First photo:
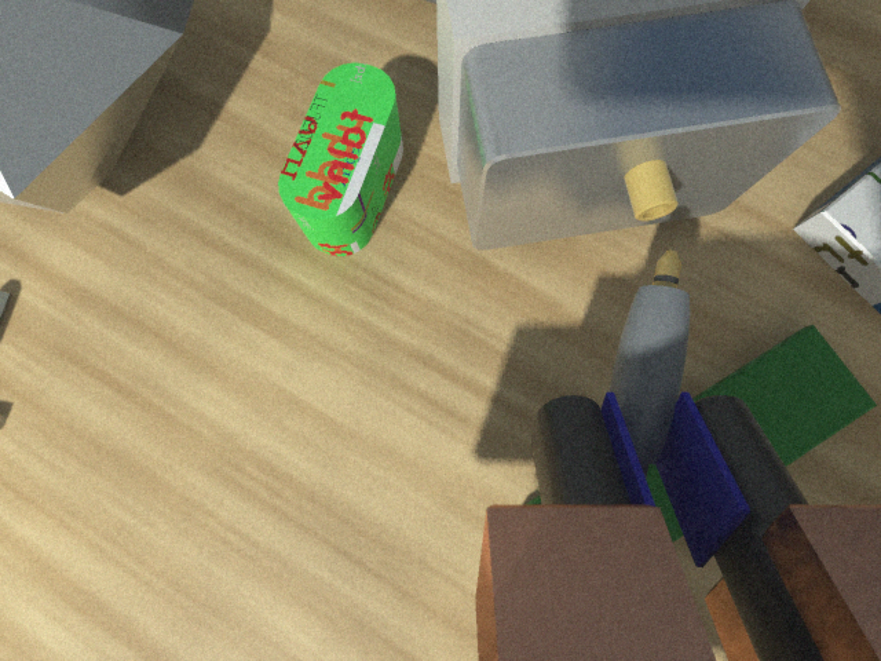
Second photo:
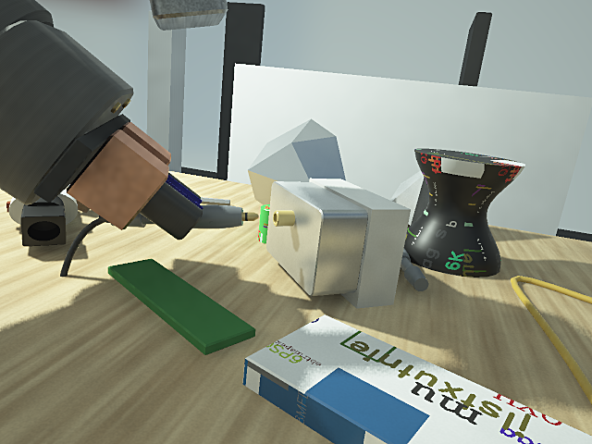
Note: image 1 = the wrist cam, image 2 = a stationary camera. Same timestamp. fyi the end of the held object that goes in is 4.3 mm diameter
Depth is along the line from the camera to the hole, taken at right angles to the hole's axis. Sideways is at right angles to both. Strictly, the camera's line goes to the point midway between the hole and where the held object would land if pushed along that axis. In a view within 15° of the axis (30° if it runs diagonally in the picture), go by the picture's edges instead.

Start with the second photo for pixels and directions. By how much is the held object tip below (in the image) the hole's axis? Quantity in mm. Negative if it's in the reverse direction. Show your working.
Tip at (258, 216), hole at (275, 218)
Gap along the axis ≈ 8.7 mm
Pushed straight in, it lands at (275, 216)
Its miss has a component of 2.1 px toward the top of the picture
Scale that way ≈ 2.04 px/mm
Offset = 2.1 / 2.04 = 1.0 mm
Final answer: -1.0
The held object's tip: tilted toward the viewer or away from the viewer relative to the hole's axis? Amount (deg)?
Toward, 24°
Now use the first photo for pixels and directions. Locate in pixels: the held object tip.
(671, 252)
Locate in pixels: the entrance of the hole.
(656, 212)
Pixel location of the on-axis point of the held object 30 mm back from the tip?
(639, 410)
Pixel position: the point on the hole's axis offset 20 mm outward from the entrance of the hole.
(685, 311)
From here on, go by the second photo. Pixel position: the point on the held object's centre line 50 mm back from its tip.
(155, 217)
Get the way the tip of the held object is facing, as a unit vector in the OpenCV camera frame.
[1.00, -0.01, -0.01]
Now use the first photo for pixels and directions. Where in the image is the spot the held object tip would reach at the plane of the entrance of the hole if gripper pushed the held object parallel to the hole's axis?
(659, 209)
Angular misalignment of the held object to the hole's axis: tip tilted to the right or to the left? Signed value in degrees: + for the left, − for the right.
-24
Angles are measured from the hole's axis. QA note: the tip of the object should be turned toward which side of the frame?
Left
